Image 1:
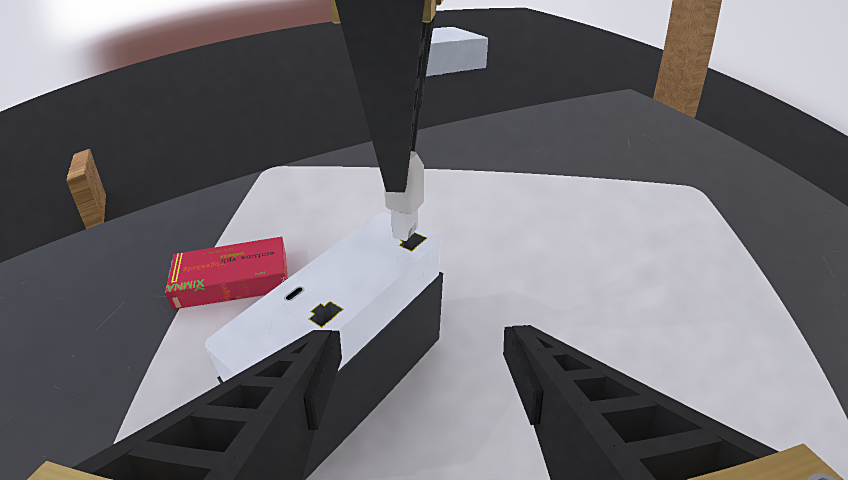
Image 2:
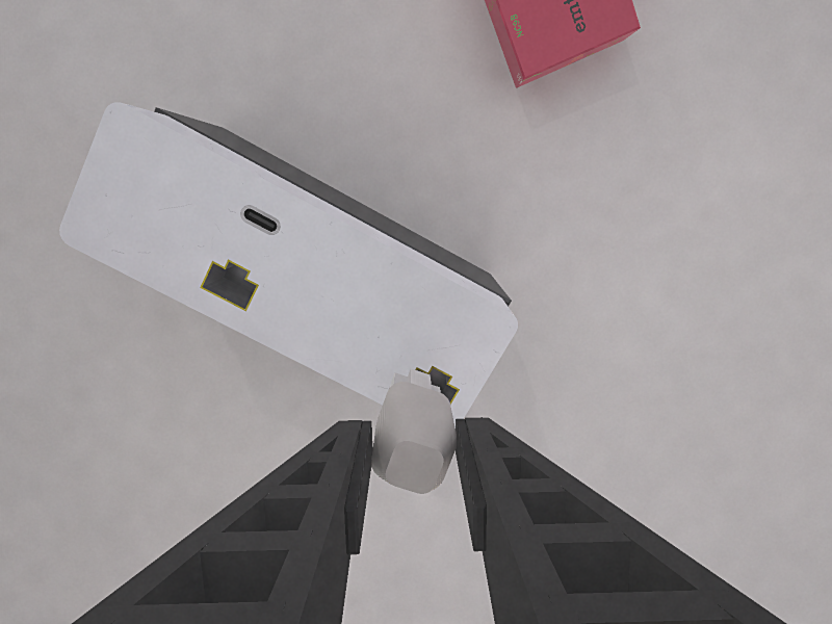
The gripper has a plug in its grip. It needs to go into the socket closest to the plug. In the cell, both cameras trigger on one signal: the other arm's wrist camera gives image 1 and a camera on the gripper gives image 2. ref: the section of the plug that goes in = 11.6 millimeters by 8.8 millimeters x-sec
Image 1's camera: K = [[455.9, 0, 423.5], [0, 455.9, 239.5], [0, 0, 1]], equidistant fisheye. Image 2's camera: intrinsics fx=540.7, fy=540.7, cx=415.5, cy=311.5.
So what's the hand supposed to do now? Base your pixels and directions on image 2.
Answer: Turn the plug 9° clockwise, as seen from its rear end. Move the plug 0.0046 m right and 0.0029 m to the far side. Then slide it straight in.
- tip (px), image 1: (405, 232)
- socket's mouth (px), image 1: (413, 241)
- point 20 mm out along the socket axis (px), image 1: (413, 205)
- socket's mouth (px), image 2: (431, 390)
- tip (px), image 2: (412, 391)
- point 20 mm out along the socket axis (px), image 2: (432, 423)
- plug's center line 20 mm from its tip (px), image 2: (413, 425)
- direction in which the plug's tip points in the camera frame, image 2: [-0.01, -0.21, 0.98]
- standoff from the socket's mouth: 0.0082 m
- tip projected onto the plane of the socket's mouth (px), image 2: (413, 380)
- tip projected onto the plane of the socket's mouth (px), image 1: (405, 247)
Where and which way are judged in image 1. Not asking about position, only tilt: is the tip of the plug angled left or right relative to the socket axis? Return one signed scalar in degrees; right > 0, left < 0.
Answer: 1
